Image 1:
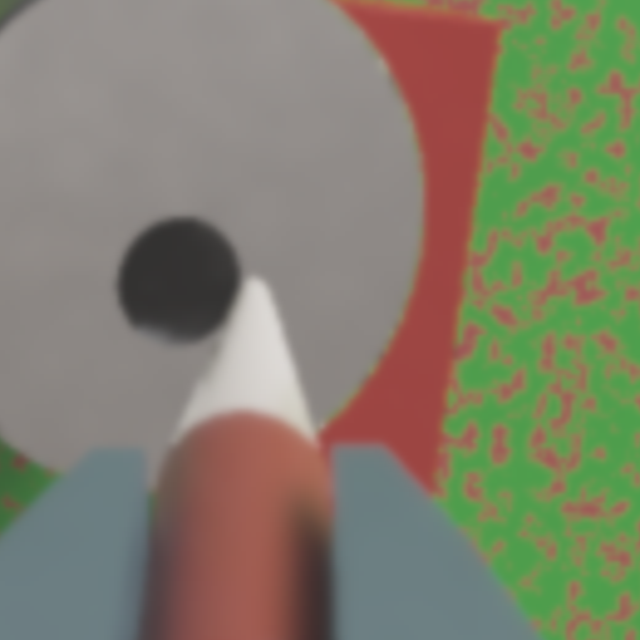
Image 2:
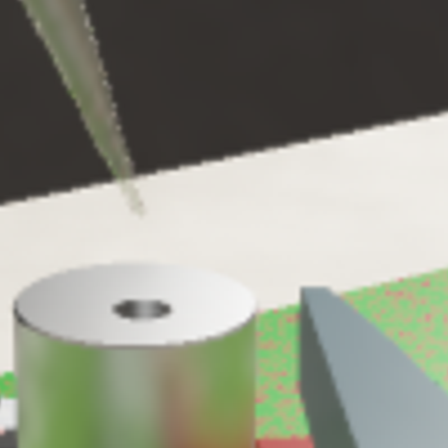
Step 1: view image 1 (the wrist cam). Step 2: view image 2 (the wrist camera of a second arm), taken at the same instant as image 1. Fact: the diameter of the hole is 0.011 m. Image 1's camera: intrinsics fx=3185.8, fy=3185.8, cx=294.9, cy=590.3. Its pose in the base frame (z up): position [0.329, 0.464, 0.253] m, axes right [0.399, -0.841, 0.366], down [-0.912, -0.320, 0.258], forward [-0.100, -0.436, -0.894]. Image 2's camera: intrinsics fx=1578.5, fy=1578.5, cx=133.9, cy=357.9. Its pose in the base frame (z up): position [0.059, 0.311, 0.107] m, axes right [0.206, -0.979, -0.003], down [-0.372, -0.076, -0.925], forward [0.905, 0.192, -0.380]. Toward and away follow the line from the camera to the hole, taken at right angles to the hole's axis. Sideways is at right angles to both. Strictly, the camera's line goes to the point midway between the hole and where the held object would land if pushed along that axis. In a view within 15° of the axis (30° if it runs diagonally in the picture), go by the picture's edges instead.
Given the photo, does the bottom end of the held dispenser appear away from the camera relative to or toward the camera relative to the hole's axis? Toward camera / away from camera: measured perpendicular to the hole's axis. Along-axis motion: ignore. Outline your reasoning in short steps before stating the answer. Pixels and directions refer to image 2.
Image 2: tip at x=139, y=214, hole at x=142, y=309
Image 1: tip at x=253, y=292, hole at x=179, y=281
Let g be the gap along the axis, d the offset away from image 2's camera, and s the offset to the right in image 2
s ≈ -0.5 mm
In image 2 it looks 17.0 mm out along the axis: 0.94 g + 0.35 d = 17.0
In image 1 it looks -1.9 mm across the axis (down is positive): -0.96 d - 0.27 s = -1.9
Solving: g = 17.3 mm, d = 2.1 mm
Answer: away

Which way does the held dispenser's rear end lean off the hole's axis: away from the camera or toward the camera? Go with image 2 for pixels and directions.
toward

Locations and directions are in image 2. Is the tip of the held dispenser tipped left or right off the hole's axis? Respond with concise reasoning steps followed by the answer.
Tip at x=139, y=214
30 mm back along its center line: x=79, y=64
If it were straight, that would be at x=139, y=45
The difference has a component of 59.9 px left
At about 5.88 px/mm, that's 59.9 / 5.88 = 10.2 mm
Its rear end leans asin(10.2 / 30) = 20° that way, so its tip points right
Answer: right
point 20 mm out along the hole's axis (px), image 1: x=265, y=326
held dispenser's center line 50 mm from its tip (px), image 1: x=243, y=493
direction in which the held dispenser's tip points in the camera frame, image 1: [0.00, -0.34, 0.94]
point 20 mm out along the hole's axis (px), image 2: x=142, y=203
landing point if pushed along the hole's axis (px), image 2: x=139, y=305
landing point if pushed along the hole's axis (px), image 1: x=179, y=255
